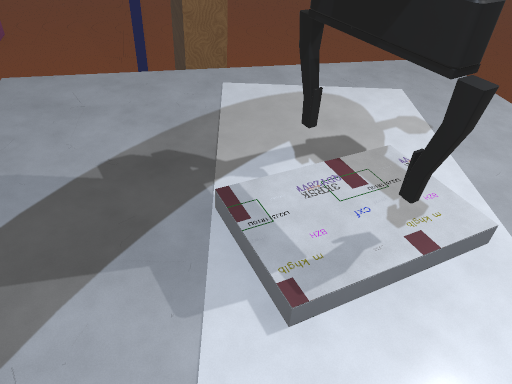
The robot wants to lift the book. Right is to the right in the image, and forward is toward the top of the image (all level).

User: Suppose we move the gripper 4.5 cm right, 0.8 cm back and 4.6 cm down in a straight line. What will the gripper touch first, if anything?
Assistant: The book
